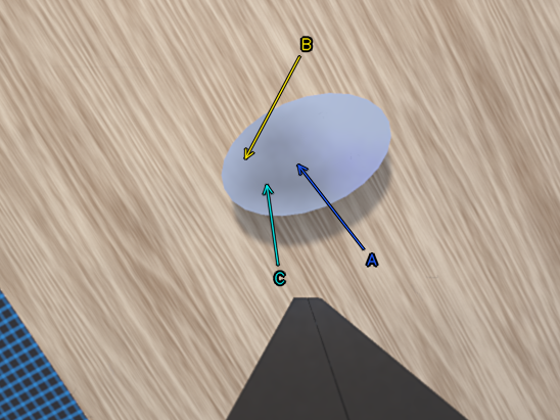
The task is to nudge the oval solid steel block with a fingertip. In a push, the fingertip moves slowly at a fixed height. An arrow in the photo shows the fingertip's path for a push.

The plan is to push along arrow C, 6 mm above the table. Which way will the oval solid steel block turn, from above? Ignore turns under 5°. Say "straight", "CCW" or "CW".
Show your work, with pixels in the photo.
The push goes from [277, 264] to [266, 185].
In the photo, it goes mostly up.
The center of mass is at [304, 154].
The push's line passes left of the center of mass.
Pushing up, left of the center of mass, turns it clockwise.
Answer: CW
